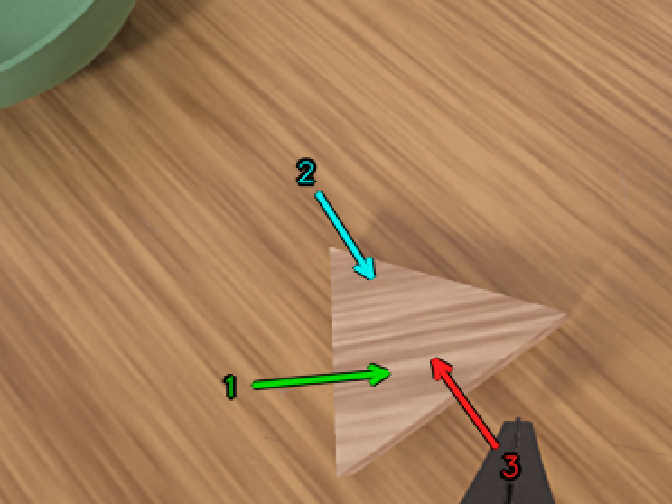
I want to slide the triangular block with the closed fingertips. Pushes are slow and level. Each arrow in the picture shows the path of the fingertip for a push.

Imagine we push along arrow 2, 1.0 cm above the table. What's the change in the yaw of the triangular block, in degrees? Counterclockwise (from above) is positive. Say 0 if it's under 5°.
7
